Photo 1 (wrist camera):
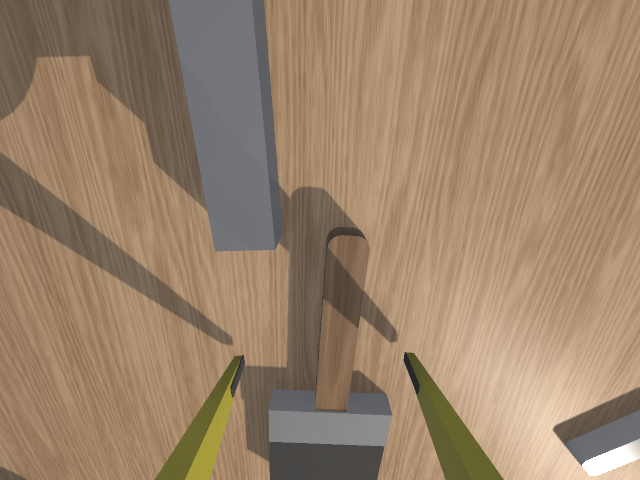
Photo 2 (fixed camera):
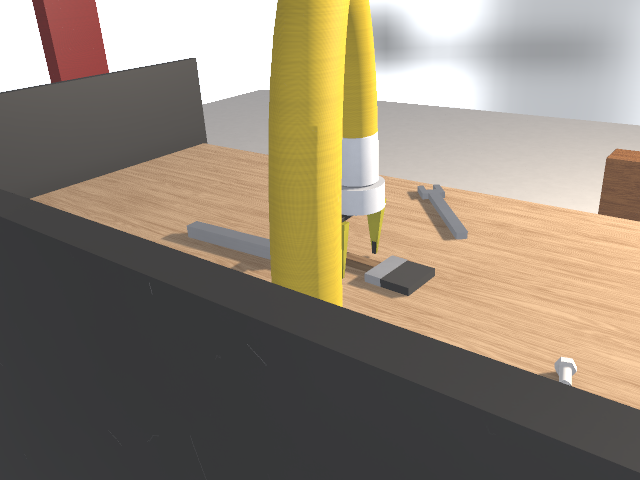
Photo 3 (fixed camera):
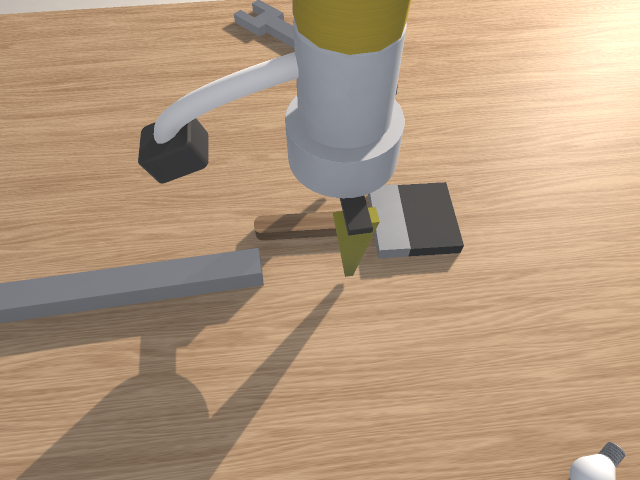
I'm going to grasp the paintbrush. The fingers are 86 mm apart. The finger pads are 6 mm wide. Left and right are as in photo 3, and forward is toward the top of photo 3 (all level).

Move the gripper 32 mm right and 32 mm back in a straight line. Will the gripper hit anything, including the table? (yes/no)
yes
